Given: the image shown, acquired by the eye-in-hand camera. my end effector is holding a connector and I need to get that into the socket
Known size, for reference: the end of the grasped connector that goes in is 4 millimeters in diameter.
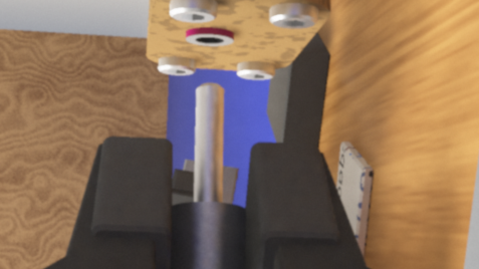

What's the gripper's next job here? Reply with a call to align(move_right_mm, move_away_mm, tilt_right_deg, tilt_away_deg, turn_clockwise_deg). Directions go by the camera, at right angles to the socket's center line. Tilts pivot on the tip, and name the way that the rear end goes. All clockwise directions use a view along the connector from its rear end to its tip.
align(-0.4, 6.7, -1, 7, 0)
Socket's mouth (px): (209, 40)
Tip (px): (210, 85)
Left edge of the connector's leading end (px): (200, 85)
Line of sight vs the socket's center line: 76°
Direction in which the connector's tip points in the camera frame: [0.03, -0.95, 0.31]
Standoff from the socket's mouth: 8 mm
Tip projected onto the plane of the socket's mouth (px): (212, 29)
